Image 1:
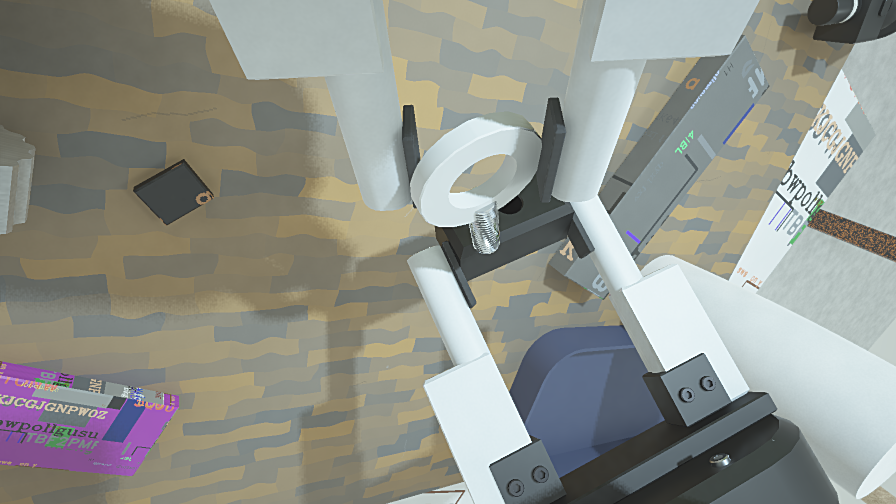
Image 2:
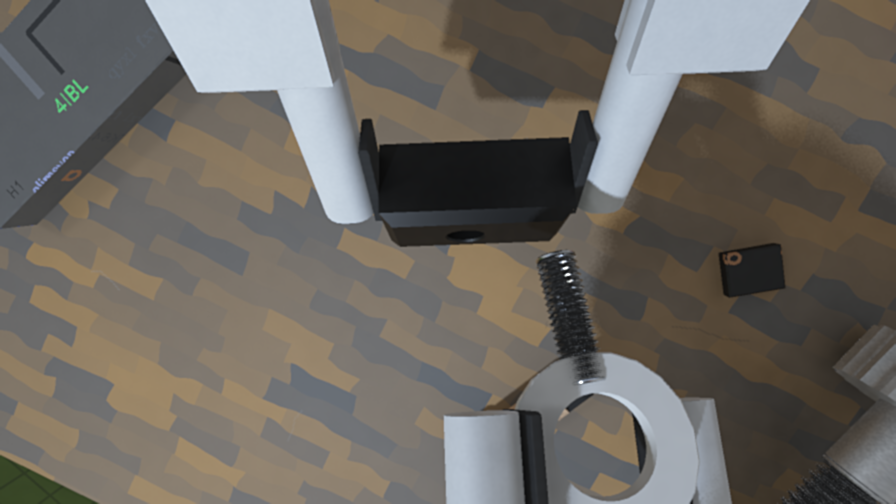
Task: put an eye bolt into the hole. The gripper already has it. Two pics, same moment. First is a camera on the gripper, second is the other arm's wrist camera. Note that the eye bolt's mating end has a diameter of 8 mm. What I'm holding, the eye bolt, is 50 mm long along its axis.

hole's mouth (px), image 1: (508, 202)
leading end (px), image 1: (486, 242)
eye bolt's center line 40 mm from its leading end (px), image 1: (476, 159)
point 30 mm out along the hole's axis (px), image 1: (516, 135)
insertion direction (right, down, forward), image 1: [0.04, 0.52, 0.85]
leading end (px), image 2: (554, 256)
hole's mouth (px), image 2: (465, 236)
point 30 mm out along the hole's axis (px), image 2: (471, 370)
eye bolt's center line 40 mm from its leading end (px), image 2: (609, 479)
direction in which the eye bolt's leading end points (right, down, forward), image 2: [-0.16, -0.94, 0.32]
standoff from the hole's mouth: 9.3 mm
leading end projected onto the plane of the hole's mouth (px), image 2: (550, 211)
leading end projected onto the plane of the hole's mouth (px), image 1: (485, 258)

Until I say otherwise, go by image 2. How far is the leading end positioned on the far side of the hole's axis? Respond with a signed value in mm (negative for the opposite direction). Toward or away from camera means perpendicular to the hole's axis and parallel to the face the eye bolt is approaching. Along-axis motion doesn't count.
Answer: -13.3

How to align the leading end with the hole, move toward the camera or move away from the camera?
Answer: away

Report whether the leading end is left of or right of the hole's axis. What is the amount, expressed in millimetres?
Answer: right, 18.4 mm

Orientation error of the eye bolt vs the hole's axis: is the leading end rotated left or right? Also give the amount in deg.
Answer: left, 8°

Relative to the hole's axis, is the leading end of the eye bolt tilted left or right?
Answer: left

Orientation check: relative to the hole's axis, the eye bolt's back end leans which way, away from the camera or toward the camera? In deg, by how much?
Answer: toward, 3°

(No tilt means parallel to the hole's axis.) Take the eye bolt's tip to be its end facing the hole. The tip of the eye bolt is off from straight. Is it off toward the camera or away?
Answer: away

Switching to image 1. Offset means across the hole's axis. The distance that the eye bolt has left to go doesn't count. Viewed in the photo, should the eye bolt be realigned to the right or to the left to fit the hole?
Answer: Right

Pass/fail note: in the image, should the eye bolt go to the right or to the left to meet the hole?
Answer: To the right
